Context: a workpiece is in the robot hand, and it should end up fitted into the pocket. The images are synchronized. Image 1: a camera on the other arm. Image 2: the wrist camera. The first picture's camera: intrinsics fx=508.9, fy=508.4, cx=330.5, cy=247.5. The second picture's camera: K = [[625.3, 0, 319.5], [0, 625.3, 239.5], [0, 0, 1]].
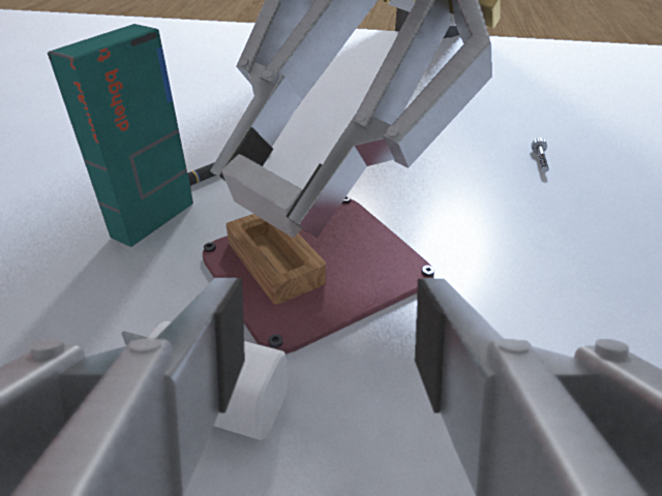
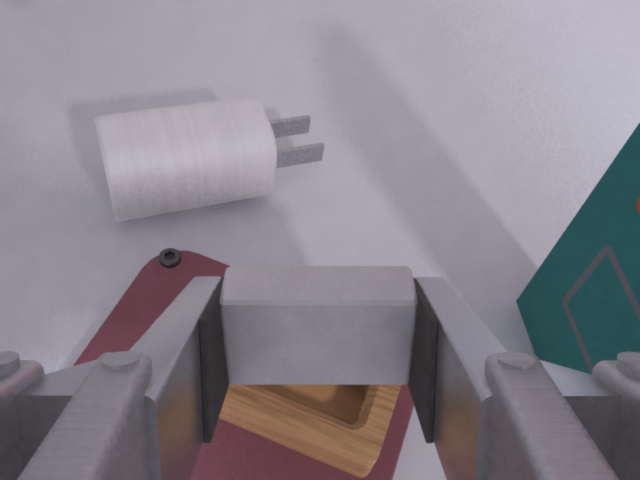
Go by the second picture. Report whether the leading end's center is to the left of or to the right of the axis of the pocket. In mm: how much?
Right, 6.2 mm
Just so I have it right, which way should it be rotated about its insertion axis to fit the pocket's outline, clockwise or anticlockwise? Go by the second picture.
Clockwise
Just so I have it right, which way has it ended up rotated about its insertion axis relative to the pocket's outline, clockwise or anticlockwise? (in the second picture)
Anticlockwise
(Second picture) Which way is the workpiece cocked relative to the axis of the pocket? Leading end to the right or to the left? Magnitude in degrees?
Right, 10°
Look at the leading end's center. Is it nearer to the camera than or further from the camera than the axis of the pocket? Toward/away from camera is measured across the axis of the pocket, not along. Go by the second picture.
Nearer
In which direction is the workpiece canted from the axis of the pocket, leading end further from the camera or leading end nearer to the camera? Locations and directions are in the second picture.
Nearer
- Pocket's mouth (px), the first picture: (273, 242)
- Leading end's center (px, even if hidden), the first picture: (271, 210)
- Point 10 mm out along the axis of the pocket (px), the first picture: (272, 225)
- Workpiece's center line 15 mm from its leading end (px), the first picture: (264, 189)
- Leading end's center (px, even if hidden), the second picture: (318, 365)
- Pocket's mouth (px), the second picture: (289, 367)
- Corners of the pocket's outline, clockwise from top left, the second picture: (227, 316), (373, 374), (356, 423), (202, 359)
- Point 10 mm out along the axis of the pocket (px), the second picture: (293, 346)
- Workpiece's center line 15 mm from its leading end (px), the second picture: (318, 310)
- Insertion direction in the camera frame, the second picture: [-0.12, 0.61, 0.78]
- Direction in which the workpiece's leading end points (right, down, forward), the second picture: [0.00, 0.83, 0.56]
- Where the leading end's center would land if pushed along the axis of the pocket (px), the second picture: (311, 390)
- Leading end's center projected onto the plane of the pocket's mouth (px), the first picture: (272, 232)
